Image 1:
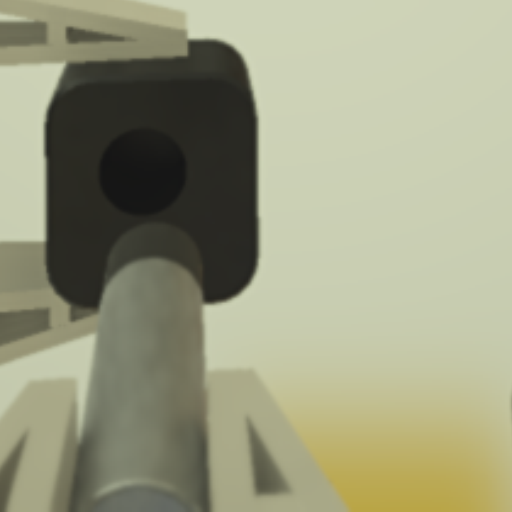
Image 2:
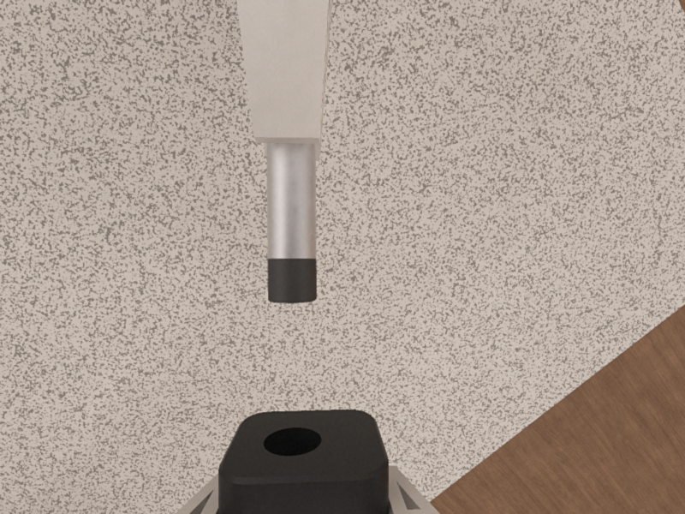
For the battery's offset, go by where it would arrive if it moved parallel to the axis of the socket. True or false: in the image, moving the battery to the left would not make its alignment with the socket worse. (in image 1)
True
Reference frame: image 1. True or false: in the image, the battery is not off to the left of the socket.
True
